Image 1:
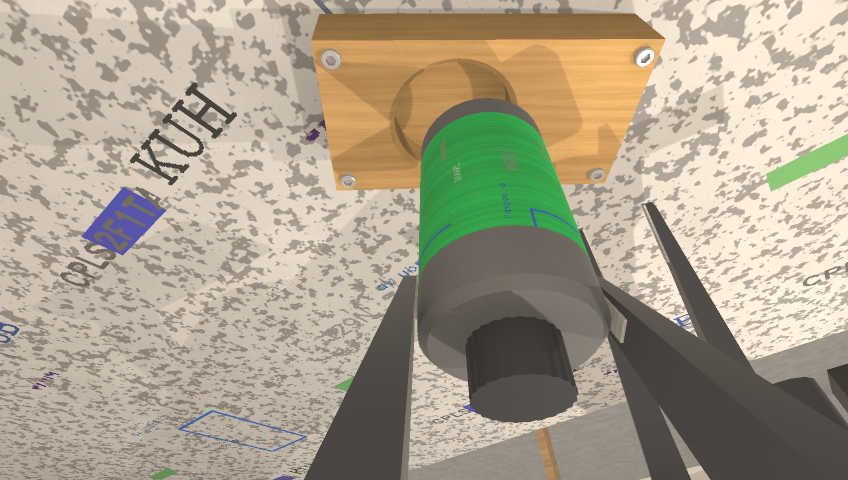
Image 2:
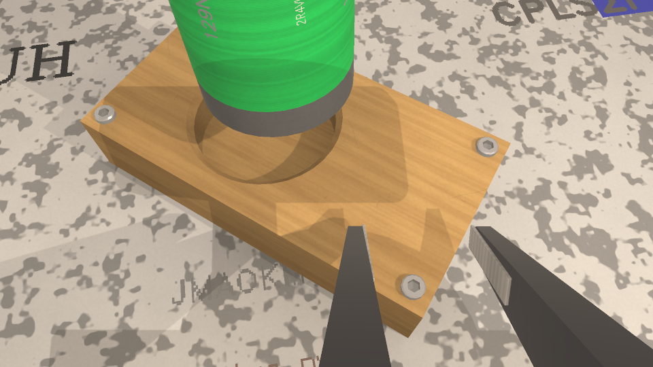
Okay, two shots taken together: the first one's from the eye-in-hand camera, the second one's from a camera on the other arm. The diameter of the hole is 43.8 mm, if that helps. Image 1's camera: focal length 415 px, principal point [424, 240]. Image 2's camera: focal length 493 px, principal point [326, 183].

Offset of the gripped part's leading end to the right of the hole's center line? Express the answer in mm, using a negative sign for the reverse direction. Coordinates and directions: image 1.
+6.5
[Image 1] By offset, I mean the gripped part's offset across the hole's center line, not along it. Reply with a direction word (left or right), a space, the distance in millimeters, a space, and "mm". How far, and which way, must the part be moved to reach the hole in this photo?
left 6.5 mm
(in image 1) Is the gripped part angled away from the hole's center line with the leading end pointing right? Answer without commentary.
Yes
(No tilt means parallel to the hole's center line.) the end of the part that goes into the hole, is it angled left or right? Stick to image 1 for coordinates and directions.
right
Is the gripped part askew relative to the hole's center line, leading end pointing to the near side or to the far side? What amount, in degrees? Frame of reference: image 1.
3.7° to the far side
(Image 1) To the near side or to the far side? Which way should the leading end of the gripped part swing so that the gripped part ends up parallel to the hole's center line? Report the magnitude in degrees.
3.7° to the near side
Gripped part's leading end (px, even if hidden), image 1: [480, 152]
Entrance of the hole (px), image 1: [453, 123]
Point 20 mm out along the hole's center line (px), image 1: [460, 154]
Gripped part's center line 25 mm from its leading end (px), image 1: [488, 197]
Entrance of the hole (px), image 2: [264, 116]
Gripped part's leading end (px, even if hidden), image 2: [278, 83]
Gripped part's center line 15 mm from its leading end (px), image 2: [271, 38]
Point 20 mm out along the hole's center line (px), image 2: [256, 71]
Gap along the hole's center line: 19.3 mm
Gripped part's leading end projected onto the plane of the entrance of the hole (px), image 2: [283, 124]
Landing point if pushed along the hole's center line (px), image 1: [471, 122]
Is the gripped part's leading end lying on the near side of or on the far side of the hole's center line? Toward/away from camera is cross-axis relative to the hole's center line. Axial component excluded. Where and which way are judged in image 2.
Near side
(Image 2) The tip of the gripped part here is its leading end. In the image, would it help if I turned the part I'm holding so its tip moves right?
No
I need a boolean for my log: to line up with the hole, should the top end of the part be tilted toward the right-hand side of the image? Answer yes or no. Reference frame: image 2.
yes
